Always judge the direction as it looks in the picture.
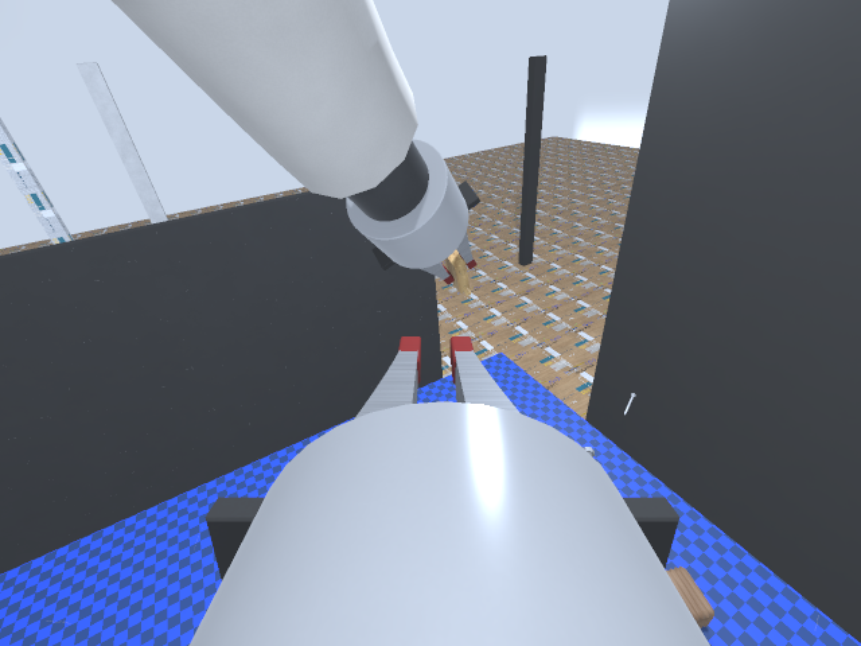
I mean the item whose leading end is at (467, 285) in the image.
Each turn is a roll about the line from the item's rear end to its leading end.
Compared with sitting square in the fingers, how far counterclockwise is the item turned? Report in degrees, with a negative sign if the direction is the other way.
-16
